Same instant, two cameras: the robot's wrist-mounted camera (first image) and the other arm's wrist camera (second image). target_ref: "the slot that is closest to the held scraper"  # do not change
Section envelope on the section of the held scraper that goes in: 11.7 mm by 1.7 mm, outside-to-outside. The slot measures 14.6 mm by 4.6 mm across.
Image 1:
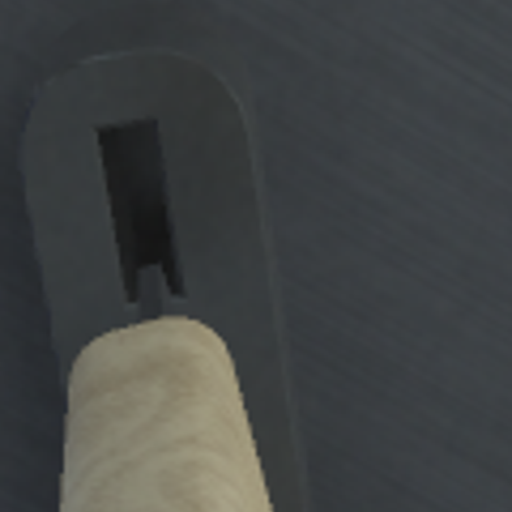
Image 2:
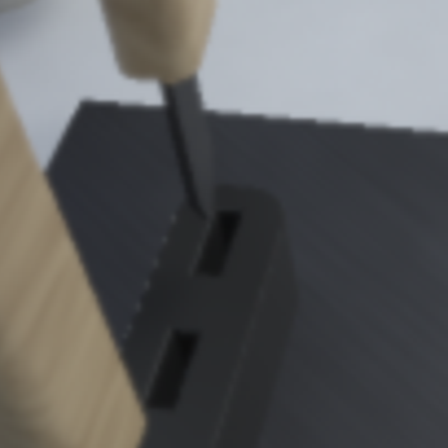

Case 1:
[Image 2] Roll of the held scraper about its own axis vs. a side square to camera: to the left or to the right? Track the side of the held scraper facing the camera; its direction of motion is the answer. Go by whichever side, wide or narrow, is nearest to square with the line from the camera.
Left
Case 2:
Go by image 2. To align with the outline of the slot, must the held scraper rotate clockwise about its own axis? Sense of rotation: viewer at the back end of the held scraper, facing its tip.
Yes
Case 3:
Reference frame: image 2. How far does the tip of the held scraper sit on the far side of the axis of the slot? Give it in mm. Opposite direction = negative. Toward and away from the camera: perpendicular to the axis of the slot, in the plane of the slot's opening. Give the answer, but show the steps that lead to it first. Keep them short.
Image 2: tip at (208, 209), slot at (217, 240)
Image 1: tip at (168, 309), slot at (138, 215)
Let g be the gap along the axis, d the offset away from image 2's camera, and s the offset to the right in image 2
s ≈ -0.2 mm
In image 2 it looks 5.2 mm out along the axis: 0.67 g + 0.74 d = 5.2
In image 1 it looks 6.8 mm out along the axis: 0.23 g - 0.69 d - 0.69 s = 6.8
Solving: g = 13.5 mm, d = -5.2 mm
=> -5.2
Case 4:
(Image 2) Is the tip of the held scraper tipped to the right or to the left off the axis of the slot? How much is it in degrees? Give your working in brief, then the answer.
Tip at (208, 209)
30 mm back along its center line: (176, 69)
If it were straight, that would be at (170, 66)
The difference has a component of 5.0 px to the right
At about 7.33 px/mm, that's 5.0 / 7.33 = 0.7 mm
Its back end leans asin(0.7 / 30) = 1° that way, so its tip points to the left
=> Left, 1°
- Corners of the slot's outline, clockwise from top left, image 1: (96, 132), (151, 123), (179, 296), (126, 304)
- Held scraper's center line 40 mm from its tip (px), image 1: (174, 475)
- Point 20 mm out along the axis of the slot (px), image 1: (129, 277)
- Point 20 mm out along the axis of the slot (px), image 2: (196, 158)
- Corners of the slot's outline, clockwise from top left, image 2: (216, 207), (241, 210), (219, 274), (192, 272)
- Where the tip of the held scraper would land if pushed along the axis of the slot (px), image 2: (222, 262)
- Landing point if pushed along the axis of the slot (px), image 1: (172, 266)
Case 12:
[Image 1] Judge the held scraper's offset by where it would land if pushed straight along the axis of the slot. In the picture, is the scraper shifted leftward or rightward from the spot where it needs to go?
It's shifted rightward.
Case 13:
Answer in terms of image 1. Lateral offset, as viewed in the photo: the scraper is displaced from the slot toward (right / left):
Right
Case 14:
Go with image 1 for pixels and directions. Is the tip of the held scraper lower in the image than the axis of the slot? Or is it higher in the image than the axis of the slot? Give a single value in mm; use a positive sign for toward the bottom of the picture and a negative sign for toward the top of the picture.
4.3
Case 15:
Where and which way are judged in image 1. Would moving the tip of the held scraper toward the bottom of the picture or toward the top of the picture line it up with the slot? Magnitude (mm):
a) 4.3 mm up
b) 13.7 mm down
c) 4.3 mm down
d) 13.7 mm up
a
